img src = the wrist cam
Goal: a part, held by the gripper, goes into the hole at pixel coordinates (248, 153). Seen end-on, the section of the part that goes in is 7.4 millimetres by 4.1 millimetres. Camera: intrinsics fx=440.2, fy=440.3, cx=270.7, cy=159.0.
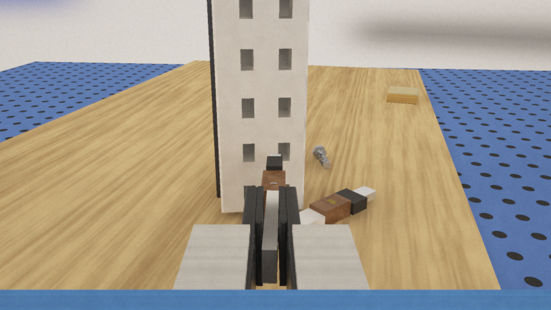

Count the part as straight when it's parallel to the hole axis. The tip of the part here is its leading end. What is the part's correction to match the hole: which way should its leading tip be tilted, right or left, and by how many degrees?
Left, 6 degrees
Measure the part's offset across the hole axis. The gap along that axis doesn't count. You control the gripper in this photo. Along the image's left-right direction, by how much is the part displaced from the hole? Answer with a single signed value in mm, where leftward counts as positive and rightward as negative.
-10.3 mm
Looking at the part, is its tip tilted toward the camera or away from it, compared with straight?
away
